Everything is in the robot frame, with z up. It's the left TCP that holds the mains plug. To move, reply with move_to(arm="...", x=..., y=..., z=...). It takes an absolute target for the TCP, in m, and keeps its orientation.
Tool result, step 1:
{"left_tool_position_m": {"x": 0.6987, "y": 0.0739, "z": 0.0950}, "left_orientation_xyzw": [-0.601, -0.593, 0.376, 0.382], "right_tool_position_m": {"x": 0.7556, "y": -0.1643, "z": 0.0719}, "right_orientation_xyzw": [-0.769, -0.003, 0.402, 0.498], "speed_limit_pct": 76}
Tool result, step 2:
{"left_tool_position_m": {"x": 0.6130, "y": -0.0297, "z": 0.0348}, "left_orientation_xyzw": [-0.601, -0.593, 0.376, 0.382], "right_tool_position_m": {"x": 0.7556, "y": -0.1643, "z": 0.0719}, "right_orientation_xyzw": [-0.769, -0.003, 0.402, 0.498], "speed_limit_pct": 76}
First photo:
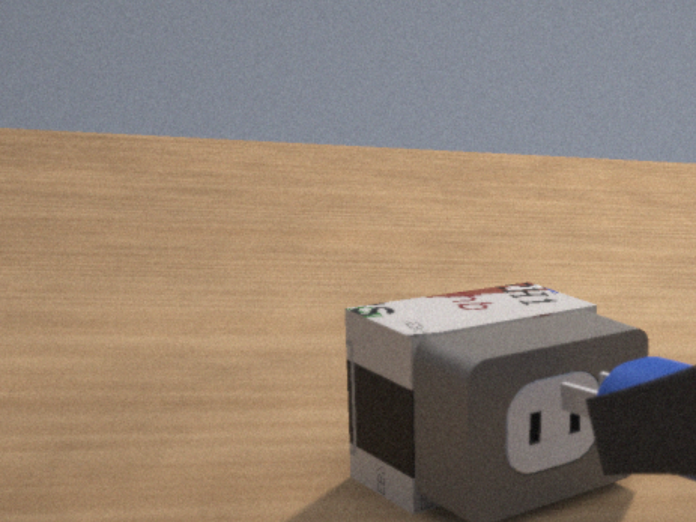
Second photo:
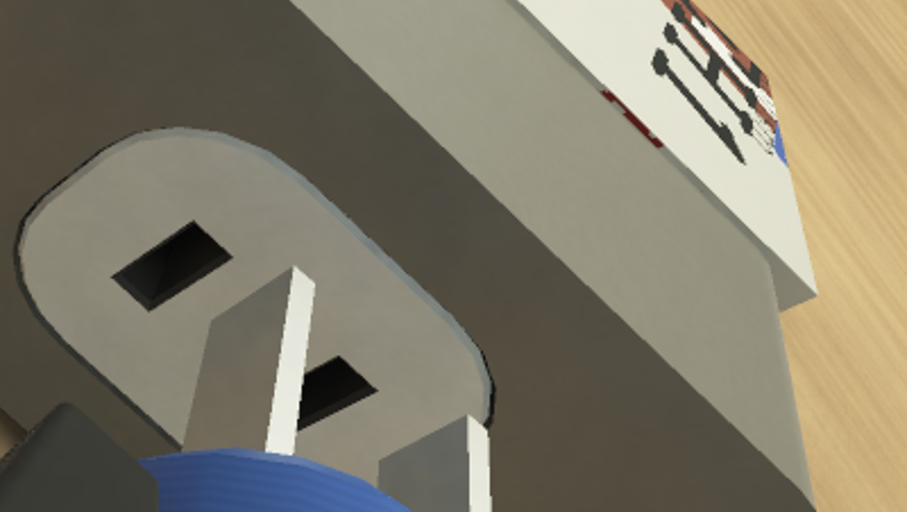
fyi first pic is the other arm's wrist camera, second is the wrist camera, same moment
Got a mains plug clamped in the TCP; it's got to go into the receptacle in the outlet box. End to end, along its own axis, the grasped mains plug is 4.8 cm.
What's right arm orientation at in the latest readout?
[-0.769, -0.003, 0.402, 0.498]
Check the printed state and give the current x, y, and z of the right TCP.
{"x": 0.7556, "y": -0.1643, "z": 0.0719}
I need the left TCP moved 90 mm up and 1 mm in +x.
move_to(arm="left", x=0.6140, y=-0.0297, z=0.1248)
